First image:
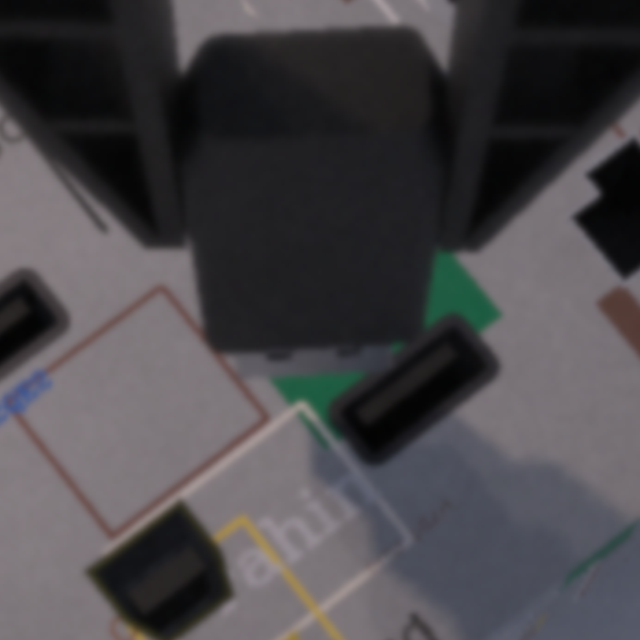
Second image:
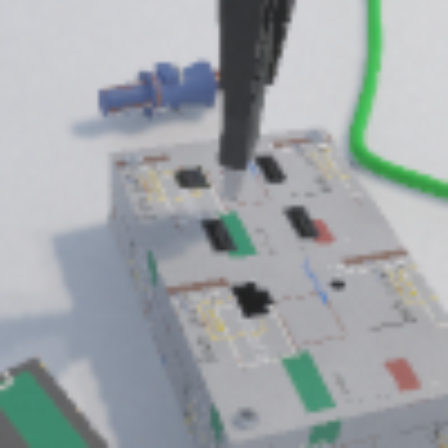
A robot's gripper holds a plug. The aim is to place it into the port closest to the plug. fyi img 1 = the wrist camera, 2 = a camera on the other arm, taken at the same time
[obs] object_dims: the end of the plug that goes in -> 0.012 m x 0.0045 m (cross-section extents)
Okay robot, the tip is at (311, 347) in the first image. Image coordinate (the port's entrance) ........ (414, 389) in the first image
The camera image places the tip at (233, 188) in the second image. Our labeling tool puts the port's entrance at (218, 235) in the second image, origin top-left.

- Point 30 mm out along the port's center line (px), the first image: (433, 271)
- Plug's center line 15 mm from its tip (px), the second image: (239, 144)
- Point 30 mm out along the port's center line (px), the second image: (229, 147)
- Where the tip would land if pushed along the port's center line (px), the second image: (229, 217)
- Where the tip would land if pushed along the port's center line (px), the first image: (311, 385)

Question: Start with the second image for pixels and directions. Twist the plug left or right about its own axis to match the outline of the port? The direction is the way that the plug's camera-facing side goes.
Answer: Right

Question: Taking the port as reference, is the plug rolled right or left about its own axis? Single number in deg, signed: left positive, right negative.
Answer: 34

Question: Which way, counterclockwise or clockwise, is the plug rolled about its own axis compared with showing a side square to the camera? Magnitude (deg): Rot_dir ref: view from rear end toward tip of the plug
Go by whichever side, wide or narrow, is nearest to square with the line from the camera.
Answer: Can't tell exactly from this view: somewhere between 24° clockwise and 13° counterclockwise. I'd look again from closer, or from another side.

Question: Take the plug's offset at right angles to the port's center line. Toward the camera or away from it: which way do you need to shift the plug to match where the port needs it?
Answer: Toward

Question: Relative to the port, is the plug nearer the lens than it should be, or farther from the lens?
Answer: Farther

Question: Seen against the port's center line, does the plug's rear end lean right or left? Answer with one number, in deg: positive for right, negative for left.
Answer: 0
